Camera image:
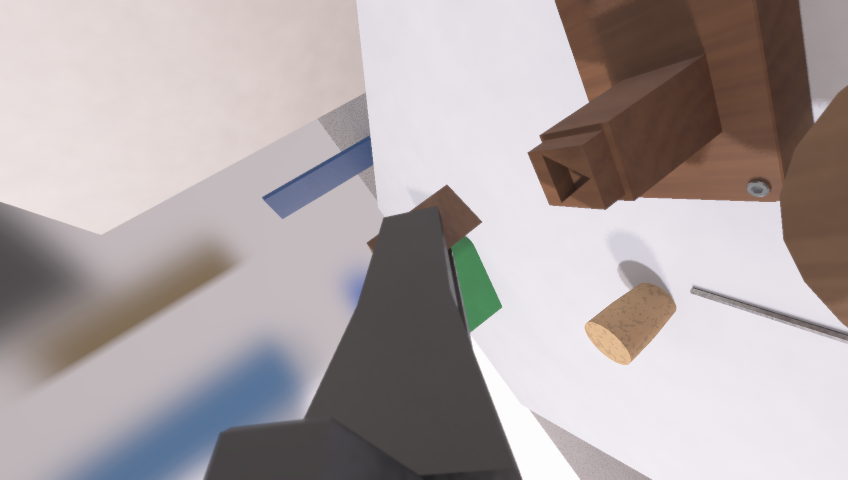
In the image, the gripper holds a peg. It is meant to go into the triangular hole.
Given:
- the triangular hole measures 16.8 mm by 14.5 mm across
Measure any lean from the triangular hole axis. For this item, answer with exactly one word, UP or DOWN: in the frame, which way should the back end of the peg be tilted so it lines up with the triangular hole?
UP
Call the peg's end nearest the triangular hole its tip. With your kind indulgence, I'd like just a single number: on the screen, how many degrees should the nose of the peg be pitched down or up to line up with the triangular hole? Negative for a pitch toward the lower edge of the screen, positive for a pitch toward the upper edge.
-3.1°
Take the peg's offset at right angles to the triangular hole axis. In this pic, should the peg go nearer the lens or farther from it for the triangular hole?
Nearer
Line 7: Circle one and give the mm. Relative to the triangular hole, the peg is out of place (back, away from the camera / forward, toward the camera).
Back, away from the camera, 15 mm
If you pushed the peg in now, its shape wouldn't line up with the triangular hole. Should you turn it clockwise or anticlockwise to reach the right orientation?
Turn it anticlockwise.
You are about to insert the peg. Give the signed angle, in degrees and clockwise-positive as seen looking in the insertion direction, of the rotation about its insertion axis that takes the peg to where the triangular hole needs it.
-27.0°
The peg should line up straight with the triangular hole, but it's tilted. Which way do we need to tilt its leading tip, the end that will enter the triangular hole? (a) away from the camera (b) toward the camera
b
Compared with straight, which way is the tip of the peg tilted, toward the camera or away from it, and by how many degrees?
Away from the camera, 2.5°
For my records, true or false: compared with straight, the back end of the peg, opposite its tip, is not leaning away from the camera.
True
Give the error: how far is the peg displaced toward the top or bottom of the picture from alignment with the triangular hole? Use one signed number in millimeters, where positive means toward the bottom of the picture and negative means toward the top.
-10 mm
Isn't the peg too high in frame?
Yes
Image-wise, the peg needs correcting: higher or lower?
Lower
